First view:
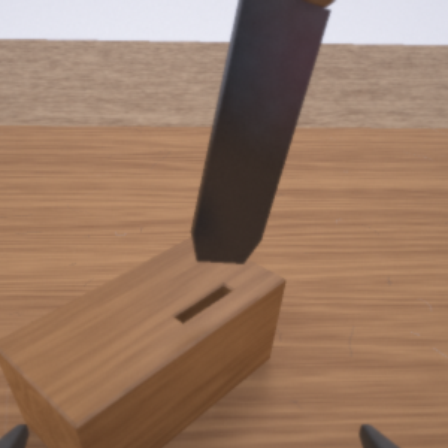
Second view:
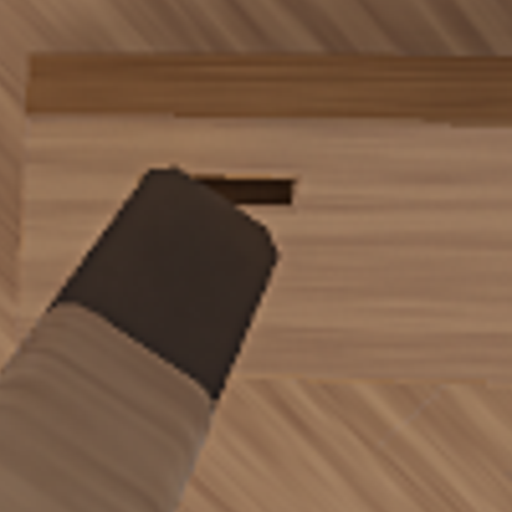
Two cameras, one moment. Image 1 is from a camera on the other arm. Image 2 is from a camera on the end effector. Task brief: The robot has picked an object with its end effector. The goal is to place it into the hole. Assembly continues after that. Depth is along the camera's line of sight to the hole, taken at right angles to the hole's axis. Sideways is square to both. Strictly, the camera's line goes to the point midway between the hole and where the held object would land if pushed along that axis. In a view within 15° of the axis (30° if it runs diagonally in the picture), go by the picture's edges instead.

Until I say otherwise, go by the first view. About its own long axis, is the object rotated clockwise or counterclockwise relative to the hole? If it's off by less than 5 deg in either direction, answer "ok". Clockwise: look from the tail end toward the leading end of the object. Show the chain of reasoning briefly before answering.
Across its leading end, its midline runs from (196, 260) to (243, 263)
Matched to the hole, that would run from (203, 266) to (235, 258)
So it's rolled about 28° clockwise
So: Clockwise
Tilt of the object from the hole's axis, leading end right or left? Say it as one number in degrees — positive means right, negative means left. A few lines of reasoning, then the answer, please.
Leading end at (220, 262)
50 mm back along its center line: (271, 62)
If it were straight, that would be at (235, 63)
The difference has a component of 38.5 px right
At about 4.51 px/mm, that's 38.5 / 4.51 = 8.5 mm
Its tail end leans asin(8.5 / 50) = 10° that way, so its leading end points left
So: -10
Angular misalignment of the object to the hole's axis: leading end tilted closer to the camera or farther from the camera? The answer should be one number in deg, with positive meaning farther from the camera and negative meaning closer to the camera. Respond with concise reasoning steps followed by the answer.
If it were straight, the object would be seen about 56° from end-on
It's seen about 68° from end-on
Its tail end leans 68 - 56 = 12° farther from the camera, so its leading end points closer to the camera
So: -12
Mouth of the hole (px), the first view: (204, 302)
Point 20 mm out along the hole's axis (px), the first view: (206, 248)
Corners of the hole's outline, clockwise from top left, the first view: (173, 315), (223, 283), (232, 289), (183, 321)
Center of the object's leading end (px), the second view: (220, 200)
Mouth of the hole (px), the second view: (217, 192)
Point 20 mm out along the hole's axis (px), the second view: (230, 238)
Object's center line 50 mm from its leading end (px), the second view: (141, 338)
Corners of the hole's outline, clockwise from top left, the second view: (141, 178), (296, 180), (292, 207), (138, 204)
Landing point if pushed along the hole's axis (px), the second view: (209, 165)
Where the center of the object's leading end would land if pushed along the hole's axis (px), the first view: (217, 305)
